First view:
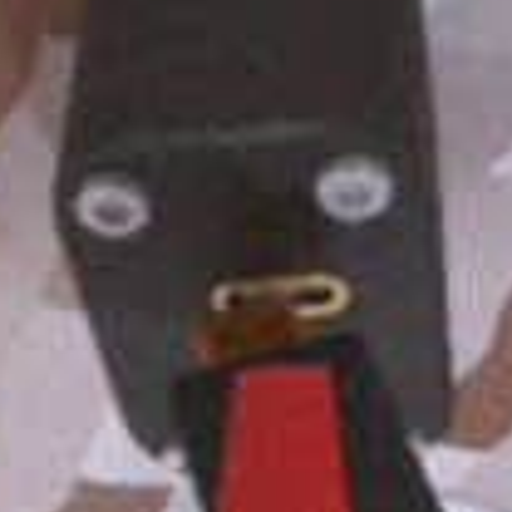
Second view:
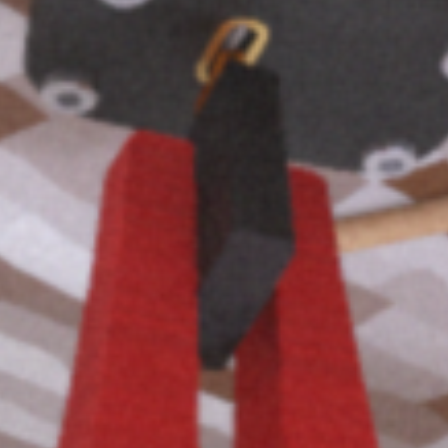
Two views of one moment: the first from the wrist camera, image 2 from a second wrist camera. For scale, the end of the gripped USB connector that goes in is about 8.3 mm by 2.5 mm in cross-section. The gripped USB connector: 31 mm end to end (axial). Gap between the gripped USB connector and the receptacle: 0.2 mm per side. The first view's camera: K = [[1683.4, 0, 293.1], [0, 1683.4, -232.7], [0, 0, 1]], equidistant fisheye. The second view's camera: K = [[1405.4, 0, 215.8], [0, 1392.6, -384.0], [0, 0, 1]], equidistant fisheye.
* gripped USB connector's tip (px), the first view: x=240, y=312
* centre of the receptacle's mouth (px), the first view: x=279, y=297
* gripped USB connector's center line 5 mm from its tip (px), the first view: x=257, y=356
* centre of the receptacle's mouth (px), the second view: x=231, y=53
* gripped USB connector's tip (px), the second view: x=219, y=82
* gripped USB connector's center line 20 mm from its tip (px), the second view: x=224, y=215
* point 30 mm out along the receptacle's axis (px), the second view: x=232, y=336
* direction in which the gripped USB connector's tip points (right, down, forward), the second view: [-0.02, -0.26, 0.97]
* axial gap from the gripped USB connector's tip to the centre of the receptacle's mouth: 1.3 mm
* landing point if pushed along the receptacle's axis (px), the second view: x=219, y=71
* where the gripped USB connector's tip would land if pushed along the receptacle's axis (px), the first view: x=241, y=299
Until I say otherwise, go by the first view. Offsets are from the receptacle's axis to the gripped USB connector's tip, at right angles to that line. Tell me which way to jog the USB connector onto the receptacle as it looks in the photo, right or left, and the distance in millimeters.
Right, 3.0 millimeters
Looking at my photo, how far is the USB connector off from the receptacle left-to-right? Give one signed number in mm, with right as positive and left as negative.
-3.0 mm
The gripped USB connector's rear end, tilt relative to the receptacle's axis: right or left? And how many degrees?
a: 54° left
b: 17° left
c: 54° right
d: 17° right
d
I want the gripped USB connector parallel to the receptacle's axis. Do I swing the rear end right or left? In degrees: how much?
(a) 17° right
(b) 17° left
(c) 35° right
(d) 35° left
b
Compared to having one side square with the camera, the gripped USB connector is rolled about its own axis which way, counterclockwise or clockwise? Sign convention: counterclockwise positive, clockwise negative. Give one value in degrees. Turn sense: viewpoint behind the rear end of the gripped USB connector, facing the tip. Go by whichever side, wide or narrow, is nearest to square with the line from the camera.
-8
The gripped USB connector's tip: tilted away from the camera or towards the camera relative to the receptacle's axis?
away
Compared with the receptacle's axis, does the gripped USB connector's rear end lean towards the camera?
yes
